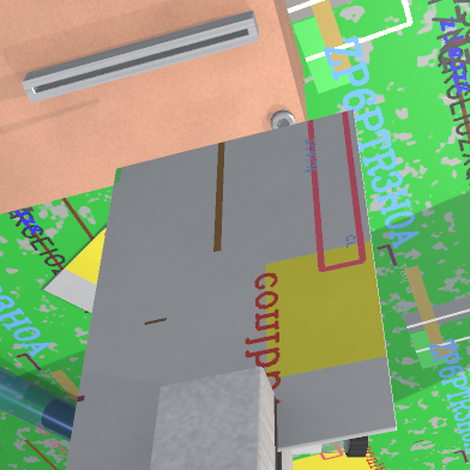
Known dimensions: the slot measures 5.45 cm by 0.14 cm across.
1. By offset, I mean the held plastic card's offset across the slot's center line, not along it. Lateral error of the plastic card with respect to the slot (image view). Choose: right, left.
Right

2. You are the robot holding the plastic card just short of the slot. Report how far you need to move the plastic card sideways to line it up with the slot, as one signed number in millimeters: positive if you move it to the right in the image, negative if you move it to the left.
-24 mm
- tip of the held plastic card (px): (232, 140)
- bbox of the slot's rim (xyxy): [36, 30, 244, 92]
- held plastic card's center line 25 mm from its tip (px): (230, 212)
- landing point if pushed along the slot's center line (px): (235, 87)

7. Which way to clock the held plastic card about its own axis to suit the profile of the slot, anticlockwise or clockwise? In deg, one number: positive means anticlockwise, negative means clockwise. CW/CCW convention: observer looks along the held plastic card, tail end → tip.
-1
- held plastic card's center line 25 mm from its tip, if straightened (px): (229, 193)

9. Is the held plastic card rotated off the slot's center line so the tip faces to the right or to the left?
left

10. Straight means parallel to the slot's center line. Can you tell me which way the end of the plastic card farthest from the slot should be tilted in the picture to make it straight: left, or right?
Left
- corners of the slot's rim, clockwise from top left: (36, 86), (243, 30), (244, 35), (38, 92)

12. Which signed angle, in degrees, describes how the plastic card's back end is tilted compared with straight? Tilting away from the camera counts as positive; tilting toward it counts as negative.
+10°

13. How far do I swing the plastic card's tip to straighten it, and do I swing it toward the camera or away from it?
10°, away from the camera

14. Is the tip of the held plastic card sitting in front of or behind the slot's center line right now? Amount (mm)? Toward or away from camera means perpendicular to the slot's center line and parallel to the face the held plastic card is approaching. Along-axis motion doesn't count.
1 mm behind

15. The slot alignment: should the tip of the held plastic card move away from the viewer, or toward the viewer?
toward
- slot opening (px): (138, 61)
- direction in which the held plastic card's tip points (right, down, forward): [-0.02, -0.73, 0.68]
